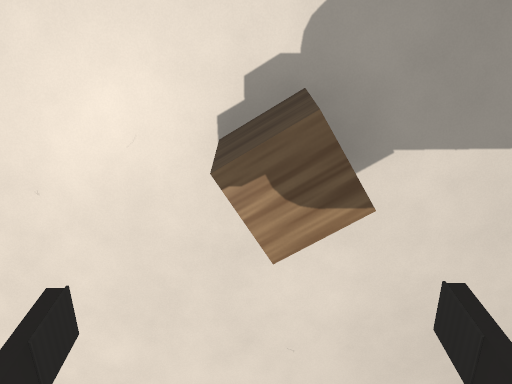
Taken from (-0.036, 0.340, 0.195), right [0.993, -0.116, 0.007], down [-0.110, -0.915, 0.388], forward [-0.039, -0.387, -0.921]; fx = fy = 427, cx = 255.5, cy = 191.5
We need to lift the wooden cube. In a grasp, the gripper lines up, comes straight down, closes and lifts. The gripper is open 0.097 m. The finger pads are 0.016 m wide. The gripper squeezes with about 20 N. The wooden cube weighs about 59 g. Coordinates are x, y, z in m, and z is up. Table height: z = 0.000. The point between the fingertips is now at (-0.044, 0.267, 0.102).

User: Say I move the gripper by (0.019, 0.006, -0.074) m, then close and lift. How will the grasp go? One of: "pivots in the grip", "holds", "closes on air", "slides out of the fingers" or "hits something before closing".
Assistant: holds

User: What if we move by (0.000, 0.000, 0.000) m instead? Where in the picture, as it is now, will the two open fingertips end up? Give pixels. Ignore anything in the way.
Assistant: (73, 310) and (436, 305)
